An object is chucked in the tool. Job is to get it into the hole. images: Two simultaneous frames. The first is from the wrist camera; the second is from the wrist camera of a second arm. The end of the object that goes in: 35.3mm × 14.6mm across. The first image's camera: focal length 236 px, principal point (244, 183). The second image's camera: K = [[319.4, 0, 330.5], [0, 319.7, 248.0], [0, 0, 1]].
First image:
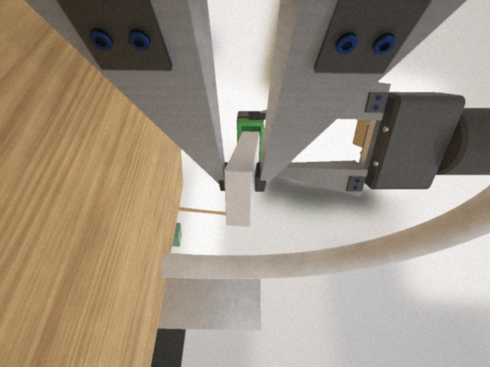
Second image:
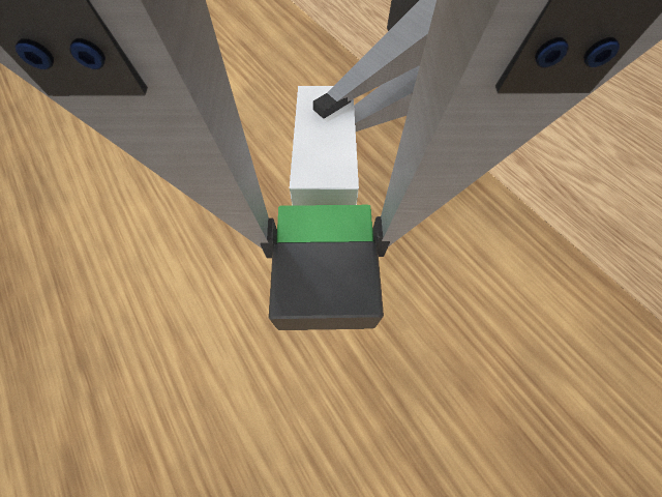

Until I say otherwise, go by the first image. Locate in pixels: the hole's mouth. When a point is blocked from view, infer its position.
(250, 146)
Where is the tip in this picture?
(250, 151)
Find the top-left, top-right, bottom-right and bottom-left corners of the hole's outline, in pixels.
(241, 126), (260, 126), (258, 165), (240, 165)
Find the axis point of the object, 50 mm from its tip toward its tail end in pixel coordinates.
(244, 173)
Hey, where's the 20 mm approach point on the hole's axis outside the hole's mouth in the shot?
(250, 154)
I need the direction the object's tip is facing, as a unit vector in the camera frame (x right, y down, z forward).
[0.10, -0.43, 0.90]
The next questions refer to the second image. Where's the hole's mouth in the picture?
(324, 217)
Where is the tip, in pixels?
(324, 198)
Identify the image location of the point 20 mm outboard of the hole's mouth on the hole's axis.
(324, 185)
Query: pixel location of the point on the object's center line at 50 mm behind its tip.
(325, 133)
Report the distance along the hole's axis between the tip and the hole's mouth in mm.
11.9 mm
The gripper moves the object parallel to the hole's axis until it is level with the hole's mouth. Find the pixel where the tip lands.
(324, 217)
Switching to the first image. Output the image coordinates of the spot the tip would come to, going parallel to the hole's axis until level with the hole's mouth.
(250, 147)
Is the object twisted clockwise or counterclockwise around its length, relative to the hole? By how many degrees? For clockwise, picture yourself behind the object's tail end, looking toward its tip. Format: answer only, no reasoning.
0°
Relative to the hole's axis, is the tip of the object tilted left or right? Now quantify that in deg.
right, 6°
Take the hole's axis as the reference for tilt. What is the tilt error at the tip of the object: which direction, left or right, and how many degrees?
Right, 6°
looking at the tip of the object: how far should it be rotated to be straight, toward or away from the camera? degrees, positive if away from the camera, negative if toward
-2°
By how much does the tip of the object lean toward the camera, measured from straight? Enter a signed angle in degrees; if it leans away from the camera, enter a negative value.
-2°
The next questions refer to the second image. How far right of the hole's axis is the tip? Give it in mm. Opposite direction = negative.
-0.2
